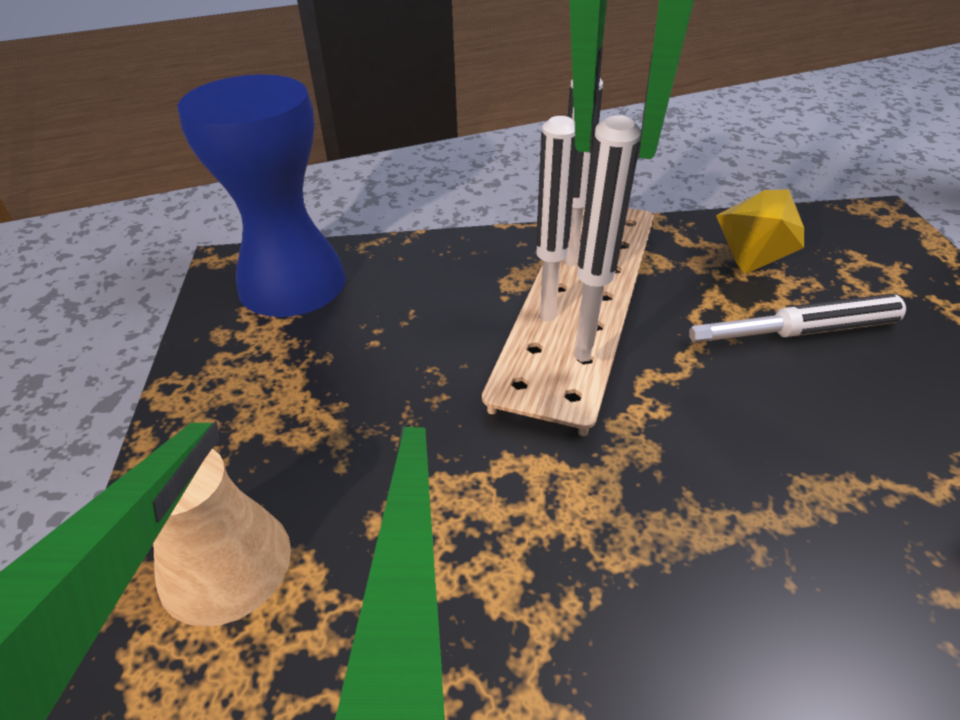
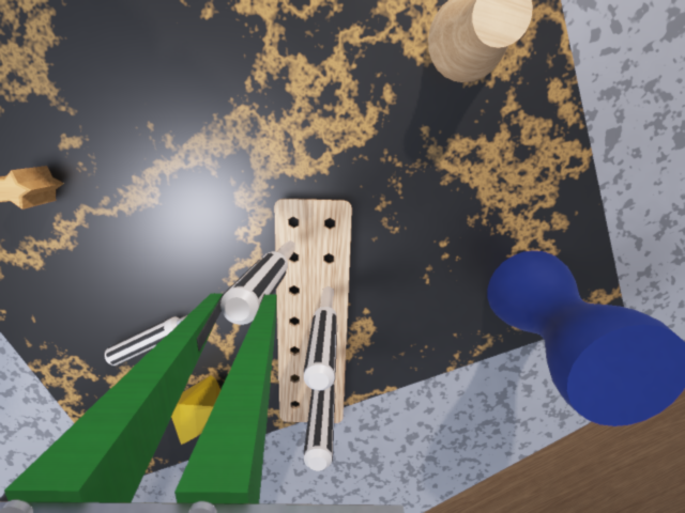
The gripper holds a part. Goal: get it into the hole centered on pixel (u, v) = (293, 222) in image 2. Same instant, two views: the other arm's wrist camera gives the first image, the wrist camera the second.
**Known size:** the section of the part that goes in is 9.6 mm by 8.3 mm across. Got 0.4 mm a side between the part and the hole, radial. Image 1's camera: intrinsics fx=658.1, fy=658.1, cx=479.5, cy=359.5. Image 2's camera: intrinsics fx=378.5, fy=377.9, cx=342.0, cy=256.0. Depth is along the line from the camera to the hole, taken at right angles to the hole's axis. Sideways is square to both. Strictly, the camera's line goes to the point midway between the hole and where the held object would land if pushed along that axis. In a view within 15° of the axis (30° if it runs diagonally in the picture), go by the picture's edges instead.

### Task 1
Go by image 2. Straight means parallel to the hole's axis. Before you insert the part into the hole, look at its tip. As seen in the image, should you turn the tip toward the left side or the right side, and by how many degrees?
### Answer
The left side, 4 degrees
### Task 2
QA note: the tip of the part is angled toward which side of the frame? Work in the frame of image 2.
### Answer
Right
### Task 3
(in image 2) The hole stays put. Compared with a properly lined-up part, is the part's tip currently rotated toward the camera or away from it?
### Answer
The tip is rotated 4° away from the camera.
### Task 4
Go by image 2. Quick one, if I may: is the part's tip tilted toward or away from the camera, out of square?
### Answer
Away
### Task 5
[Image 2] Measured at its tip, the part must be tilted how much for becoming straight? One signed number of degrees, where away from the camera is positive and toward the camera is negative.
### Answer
-4°
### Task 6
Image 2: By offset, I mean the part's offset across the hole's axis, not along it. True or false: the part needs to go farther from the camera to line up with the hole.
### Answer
False
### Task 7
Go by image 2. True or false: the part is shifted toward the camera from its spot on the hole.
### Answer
False
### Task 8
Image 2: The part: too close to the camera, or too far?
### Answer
Too far
